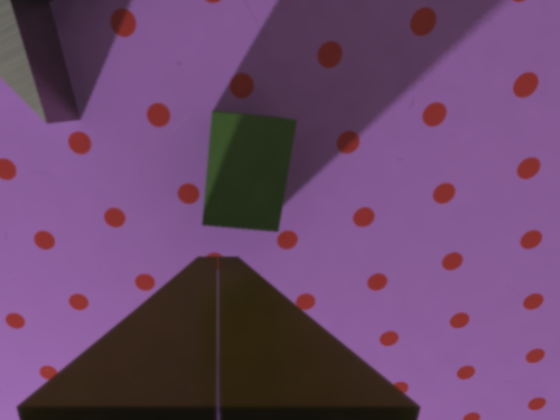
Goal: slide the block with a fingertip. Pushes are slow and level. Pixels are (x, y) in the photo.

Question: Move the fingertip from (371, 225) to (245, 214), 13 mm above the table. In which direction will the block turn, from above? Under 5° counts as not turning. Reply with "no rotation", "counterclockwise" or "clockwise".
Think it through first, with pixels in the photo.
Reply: In the photo, it goes mostly left.
The center of mass is at (243, 167).
The push's line passes below the center of mass.
Pushing left, below the center of mass, turns it clockwise.
Answer: clockwise
